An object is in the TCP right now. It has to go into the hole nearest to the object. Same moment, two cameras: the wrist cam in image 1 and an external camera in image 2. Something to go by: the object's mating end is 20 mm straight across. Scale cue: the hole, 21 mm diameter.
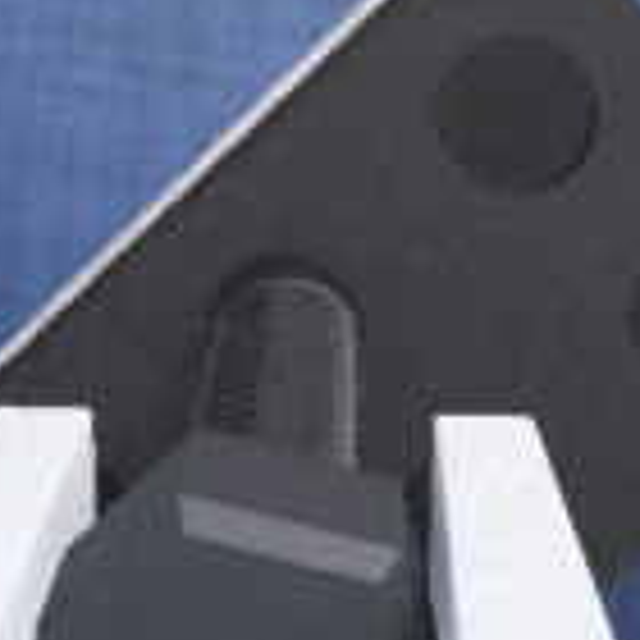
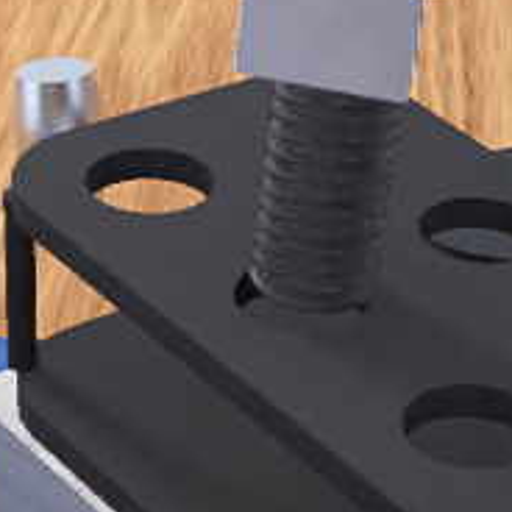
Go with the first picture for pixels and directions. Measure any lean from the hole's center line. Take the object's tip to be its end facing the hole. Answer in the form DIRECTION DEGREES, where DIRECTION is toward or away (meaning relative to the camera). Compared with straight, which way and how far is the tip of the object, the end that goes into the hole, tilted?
toward 2.6
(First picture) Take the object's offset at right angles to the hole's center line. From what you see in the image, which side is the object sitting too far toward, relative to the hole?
The right
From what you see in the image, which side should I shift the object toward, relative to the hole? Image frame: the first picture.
The left
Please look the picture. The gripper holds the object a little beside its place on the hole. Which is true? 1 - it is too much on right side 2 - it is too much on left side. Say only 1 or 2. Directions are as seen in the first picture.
1
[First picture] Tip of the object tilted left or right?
Left
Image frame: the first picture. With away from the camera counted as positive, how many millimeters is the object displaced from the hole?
1.1 mm
